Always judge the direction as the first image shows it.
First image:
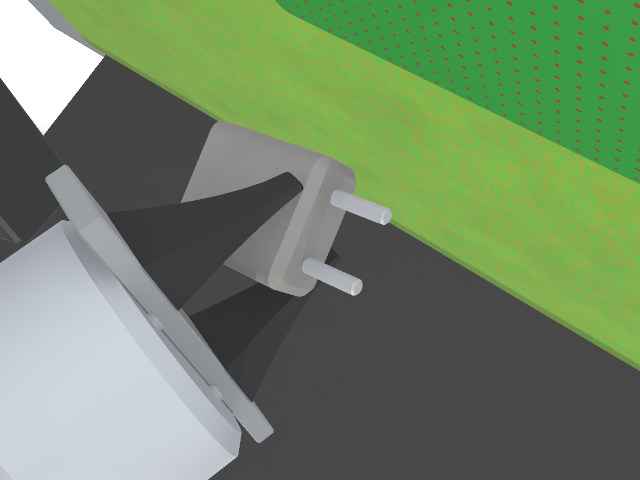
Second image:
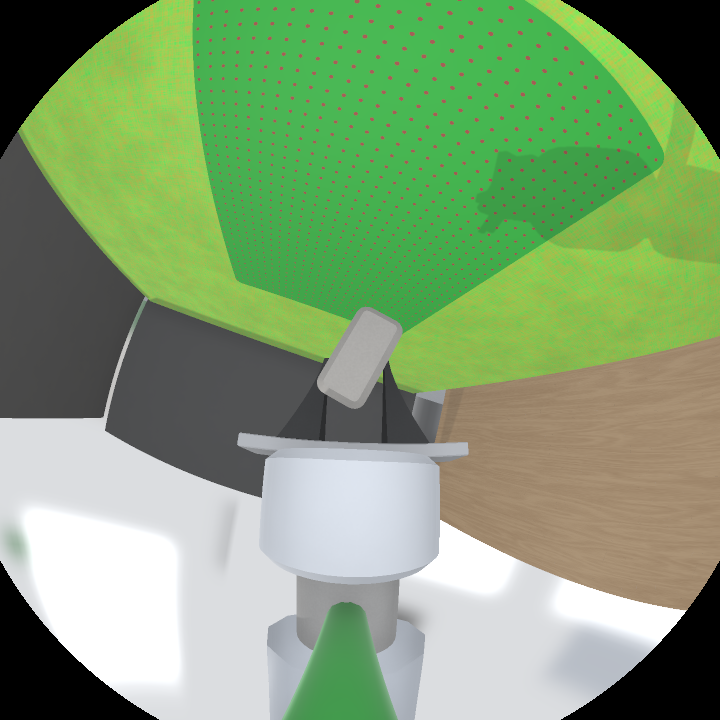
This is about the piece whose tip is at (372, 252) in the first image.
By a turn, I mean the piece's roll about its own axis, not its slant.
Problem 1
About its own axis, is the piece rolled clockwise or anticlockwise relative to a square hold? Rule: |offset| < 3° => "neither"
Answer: Anticlockwise

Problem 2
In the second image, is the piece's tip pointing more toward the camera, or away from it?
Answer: Away
